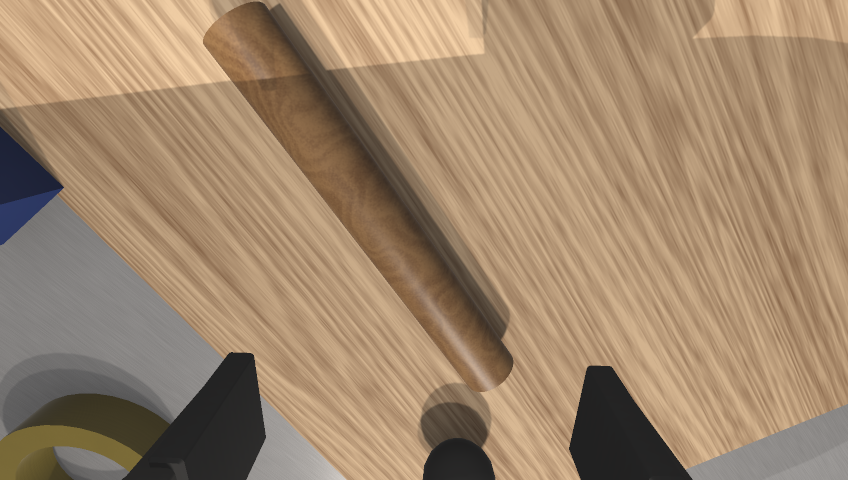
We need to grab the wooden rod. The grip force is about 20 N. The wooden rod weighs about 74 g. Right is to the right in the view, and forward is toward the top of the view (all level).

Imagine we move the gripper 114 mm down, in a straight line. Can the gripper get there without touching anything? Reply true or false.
false

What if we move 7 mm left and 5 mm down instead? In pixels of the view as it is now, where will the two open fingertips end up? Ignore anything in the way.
(239, 382) and (539, 393)

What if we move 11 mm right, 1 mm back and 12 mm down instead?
(324, 366) and (604, 376)

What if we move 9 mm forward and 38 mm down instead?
(307, 281) and (536, 289)

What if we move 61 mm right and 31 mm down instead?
(514, 322) and (753, 330)

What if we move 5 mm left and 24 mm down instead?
(278, 332) and (527, 341)
